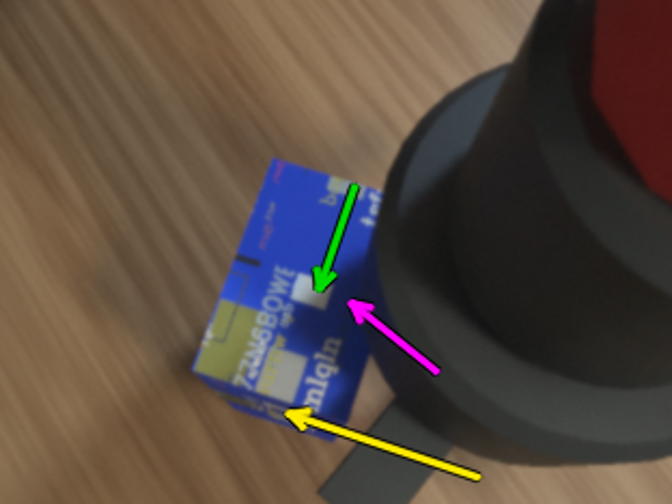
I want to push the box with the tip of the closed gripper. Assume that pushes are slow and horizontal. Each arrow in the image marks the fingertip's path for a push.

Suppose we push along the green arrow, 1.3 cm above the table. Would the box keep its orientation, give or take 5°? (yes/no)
yes
